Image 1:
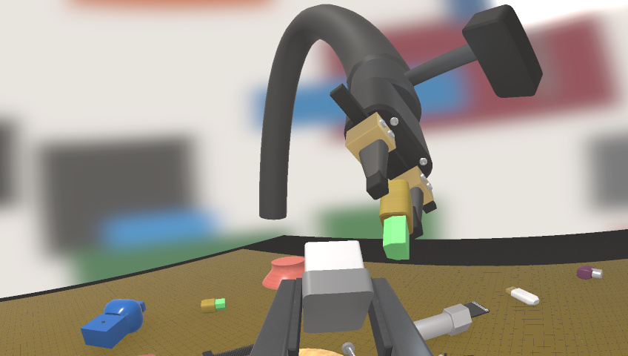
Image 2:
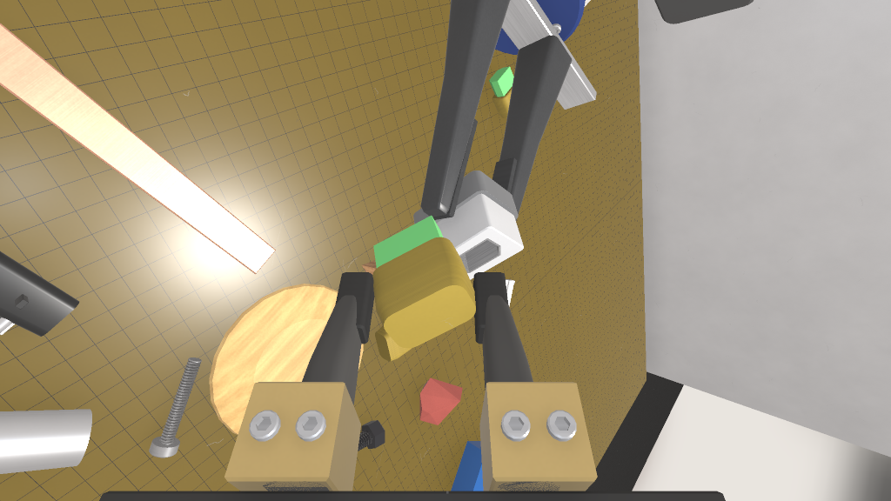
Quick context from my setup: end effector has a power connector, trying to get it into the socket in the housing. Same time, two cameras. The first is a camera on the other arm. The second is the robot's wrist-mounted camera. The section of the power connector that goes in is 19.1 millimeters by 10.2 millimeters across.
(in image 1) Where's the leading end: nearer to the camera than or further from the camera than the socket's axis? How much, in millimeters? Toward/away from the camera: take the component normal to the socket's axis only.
9 mm further
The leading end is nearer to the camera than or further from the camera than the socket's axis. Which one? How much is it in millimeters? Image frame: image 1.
9 mm further
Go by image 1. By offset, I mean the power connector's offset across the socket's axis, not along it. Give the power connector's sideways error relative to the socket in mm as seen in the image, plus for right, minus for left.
+29 mm
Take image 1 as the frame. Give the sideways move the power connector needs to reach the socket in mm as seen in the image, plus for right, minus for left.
-29 mm
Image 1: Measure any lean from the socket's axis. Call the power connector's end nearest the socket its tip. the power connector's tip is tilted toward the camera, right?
no
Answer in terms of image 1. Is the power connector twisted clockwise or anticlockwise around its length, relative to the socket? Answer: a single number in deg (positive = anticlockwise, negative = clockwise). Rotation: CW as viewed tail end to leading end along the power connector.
-21
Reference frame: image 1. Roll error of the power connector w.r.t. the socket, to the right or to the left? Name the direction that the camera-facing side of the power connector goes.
Left
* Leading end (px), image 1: [396, 252]
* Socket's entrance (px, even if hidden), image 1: [330, 263]
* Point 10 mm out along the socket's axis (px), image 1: [327, 245]
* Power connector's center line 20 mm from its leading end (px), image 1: [397, 213]
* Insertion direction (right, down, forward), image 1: [0.06, 0.61, -0.79]
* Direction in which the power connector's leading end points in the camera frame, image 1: [-0.16, 0.80, -0.57]
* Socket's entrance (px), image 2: [474, 258]
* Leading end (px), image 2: [410, 242]
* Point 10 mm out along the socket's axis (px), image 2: [480, 283]
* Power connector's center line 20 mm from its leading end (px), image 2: [421, 284]
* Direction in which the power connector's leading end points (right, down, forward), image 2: [-0.21, -0.55, 0.81]
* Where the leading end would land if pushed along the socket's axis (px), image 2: [408, 228]
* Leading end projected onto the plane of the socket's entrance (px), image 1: [398, 261]
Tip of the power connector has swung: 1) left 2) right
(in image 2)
1
